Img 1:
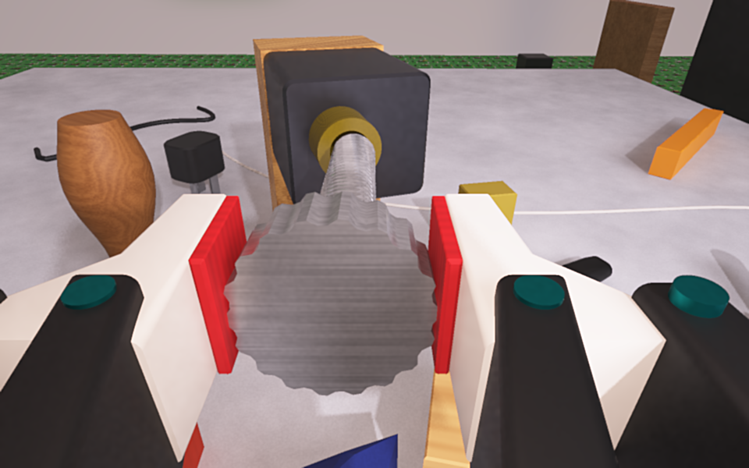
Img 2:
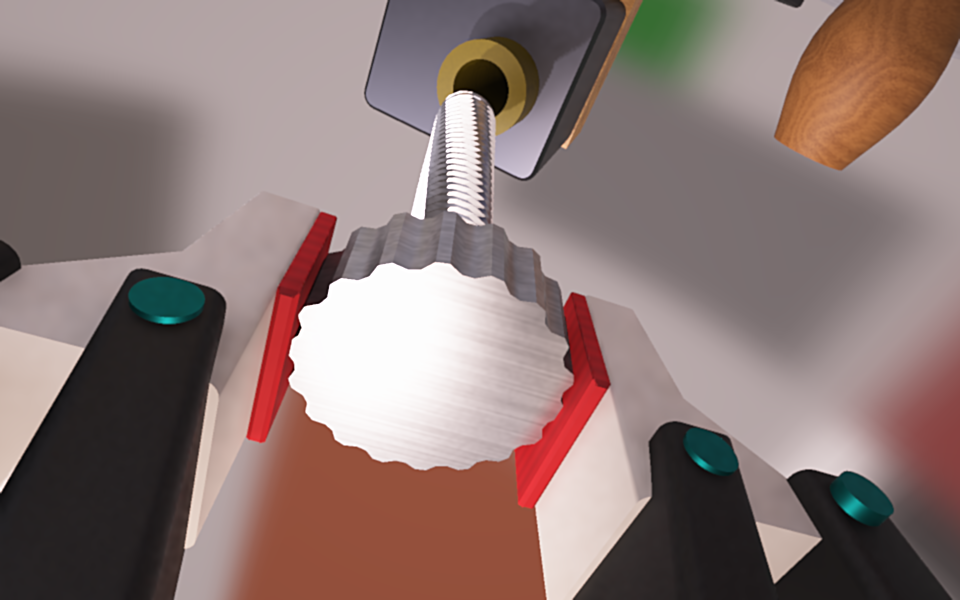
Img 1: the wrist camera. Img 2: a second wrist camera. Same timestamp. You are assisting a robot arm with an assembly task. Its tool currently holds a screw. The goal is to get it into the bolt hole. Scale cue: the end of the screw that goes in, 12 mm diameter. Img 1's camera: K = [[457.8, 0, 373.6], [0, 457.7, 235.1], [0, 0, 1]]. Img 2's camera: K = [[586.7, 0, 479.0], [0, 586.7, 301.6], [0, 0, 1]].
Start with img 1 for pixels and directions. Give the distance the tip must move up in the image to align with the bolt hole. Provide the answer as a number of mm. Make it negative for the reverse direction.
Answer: -3.8

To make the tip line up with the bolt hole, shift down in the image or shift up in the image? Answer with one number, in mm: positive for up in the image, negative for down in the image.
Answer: -3.8

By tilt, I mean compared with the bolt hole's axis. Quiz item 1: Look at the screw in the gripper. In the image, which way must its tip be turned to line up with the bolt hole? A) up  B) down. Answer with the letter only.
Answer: A

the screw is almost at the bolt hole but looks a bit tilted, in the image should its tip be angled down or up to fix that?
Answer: its tip should be angled up.

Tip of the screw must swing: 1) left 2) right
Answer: 1

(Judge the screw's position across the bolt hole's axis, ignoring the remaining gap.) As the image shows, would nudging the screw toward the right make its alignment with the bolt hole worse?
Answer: No

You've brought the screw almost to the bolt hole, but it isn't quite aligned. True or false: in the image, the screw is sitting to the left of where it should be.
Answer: True

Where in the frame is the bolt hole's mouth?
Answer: [350, 150]

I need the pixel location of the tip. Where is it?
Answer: [353, 153]

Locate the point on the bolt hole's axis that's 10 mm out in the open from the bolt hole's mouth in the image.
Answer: [359, 162]

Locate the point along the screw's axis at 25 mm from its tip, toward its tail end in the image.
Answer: [349, 185]

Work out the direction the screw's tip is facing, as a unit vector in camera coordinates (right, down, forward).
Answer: [0.00, -0.45, 0.89]

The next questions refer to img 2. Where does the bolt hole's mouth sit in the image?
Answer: [480, 90]

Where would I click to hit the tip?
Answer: [466, 120]

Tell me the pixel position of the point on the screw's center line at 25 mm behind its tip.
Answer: [458, 173]

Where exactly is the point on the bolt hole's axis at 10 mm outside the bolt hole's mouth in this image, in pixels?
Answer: [465, 96]

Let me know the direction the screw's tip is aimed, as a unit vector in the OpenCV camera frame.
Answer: [0.03, -0.60, 0.80]

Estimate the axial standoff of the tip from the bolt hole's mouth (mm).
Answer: 12.0

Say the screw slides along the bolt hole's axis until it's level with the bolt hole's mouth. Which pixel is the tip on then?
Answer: [483, 111]

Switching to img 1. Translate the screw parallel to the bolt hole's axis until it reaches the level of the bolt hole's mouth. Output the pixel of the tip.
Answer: [342, 139]

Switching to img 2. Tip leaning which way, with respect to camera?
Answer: Away from the camera.

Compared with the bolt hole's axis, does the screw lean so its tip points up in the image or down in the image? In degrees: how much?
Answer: 16° up

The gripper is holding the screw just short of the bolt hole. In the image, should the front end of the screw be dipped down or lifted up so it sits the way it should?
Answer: down

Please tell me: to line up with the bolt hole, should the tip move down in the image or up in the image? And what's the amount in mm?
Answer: 4.2 mm up

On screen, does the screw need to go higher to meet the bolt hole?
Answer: Yes
